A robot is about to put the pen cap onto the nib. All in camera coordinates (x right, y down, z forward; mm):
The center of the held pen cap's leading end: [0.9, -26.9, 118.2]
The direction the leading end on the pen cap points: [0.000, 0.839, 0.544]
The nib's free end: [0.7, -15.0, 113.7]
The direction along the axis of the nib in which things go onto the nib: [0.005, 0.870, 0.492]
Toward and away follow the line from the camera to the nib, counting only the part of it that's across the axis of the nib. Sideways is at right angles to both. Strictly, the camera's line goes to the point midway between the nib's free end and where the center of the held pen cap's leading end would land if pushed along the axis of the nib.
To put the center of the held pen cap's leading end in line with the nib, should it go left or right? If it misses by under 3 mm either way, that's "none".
none
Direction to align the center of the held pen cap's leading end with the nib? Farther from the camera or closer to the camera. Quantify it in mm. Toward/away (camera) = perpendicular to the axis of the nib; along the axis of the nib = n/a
closer, 10 mm
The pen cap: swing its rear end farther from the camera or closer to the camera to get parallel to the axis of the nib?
farther
